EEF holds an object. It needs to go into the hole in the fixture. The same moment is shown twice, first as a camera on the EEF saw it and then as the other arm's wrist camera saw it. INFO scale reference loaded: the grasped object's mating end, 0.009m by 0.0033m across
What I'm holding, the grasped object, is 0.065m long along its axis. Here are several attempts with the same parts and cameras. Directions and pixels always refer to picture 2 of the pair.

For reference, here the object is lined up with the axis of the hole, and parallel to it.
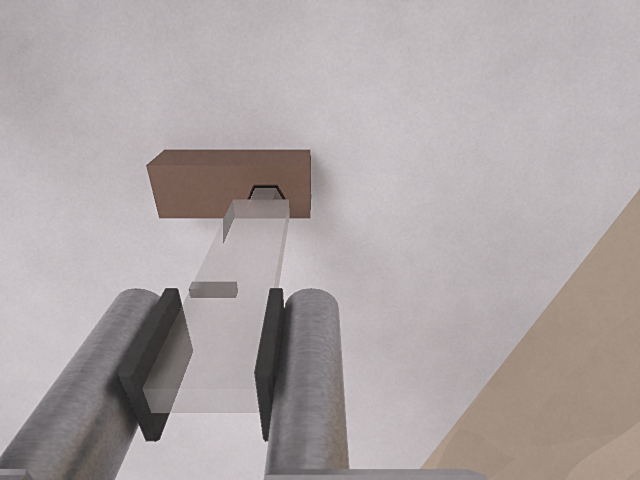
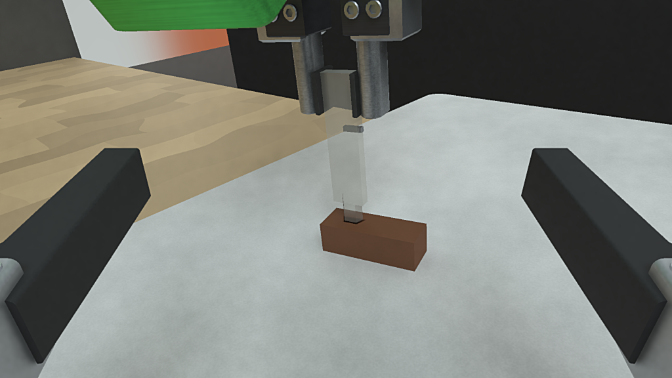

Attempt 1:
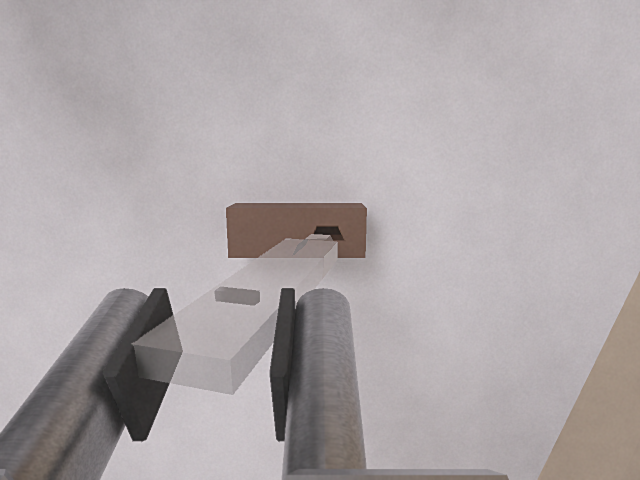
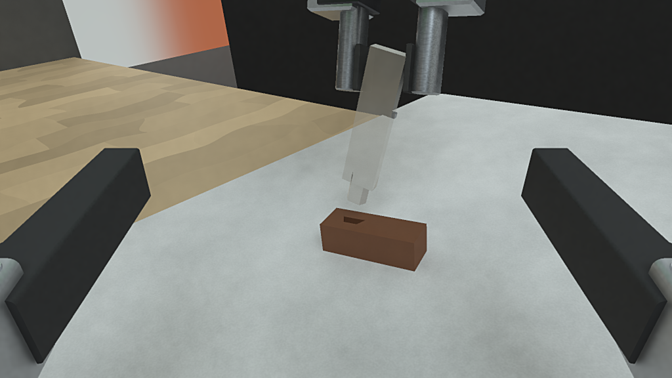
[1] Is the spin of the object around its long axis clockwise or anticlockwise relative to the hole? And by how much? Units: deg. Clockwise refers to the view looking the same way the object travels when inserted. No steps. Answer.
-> 0°
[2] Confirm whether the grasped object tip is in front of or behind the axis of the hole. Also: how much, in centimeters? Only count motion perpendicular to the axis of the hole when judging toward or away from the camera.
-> 0.10 cm in front
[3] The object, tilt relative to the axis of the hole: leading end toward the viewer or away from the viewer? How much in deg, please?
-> 5° away
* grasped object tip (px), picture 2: [354, 201]
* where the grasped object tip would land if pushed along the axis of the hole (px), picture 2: [356, 220]
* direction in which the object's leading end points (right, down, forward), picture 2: [-0.17, 0.84, 0.51]

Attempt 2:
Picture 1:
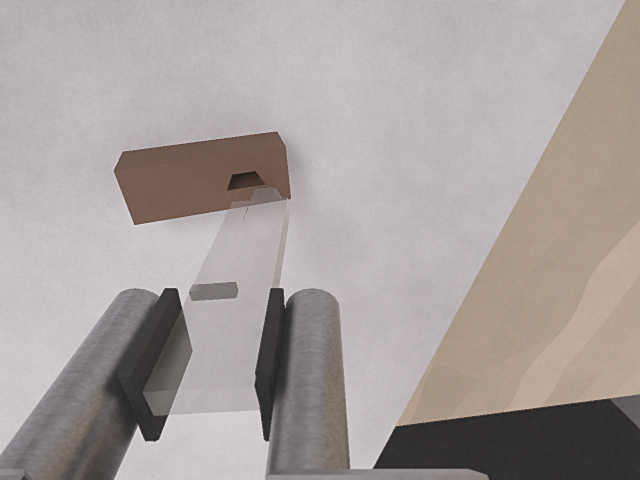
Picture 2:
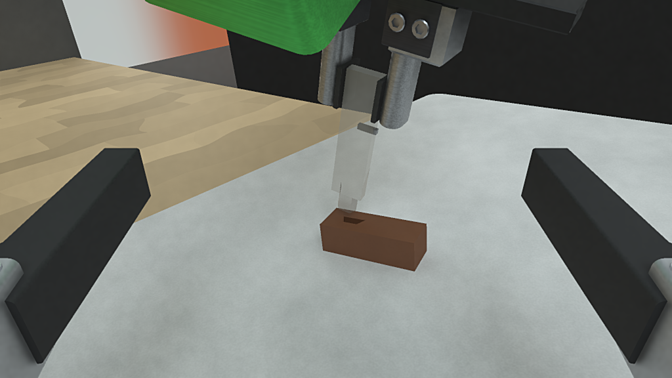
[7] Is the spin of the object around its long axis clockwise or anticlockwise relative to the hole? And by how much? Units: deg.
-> 2° anticlockwise
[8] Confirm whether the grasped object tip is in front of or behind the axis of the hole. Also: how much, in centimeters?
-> 0.52 cm behind
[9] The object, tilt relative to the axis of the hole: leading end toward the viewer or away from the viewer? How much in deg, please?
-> 11° away
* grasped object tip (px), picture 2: [345, 209]
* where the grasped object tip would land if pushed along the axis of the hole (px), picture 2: [345, 214]
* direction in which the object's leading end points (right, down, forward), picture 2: [-0.11, 0.80, 0.59]

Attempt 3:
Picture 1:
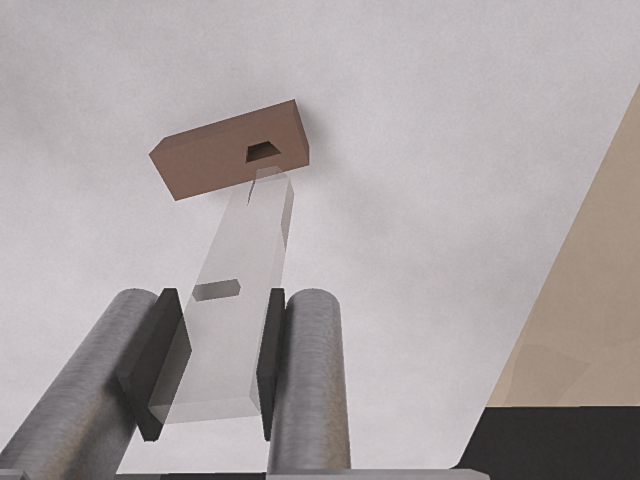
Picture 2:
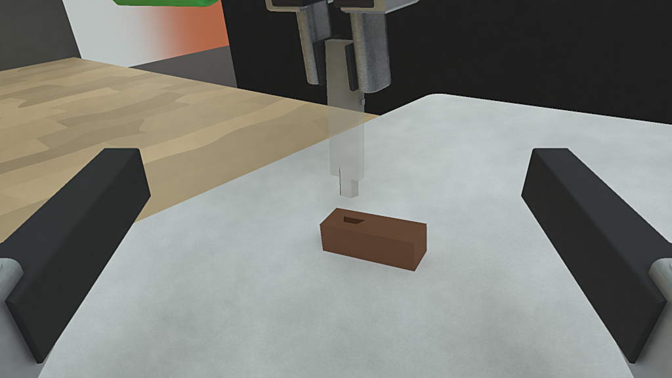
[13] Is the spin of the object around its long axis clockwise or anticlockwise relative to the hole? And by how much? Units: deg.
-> 3° clockwise
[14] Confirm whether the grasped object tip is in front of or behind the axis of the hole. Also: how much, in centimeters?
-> 0.36 cm behind
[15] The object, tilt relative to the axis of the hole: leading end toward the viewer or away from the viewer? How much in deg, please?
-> 0°
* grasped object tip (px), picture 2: [347, 195]
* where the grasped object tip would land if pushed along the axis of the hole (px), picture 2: [349, 216]
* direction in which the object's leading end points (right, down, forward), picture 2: [0.03, 0.90, 0.44]

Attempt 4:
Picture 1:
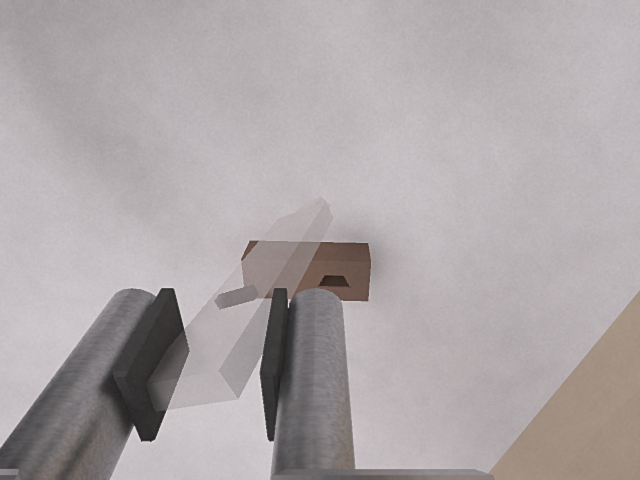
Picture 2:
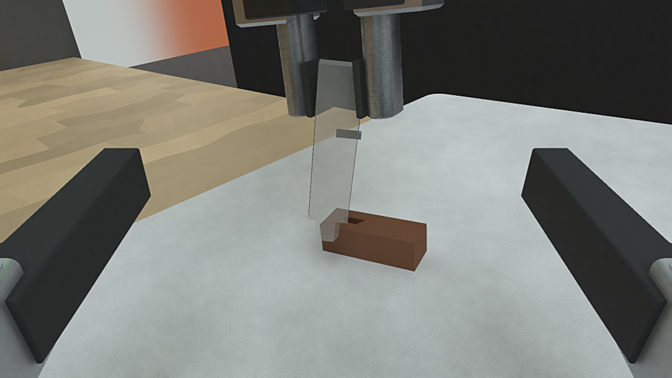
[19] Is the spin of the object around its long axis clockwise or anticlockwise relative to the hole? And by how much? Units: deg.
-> 25° anticlockwise
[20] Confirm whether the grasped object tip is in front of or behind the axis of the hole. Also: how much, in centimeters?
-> 3.06 cm in front
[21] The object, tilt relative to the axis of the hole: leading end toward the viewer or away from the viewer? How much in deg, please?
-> 5° away
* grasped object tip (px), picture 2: [326, 238]
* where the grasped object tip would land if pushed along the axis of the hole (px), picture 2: [329, 263]
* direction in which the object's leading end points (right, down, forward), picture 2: [-0.09, 0.85, 0.51]
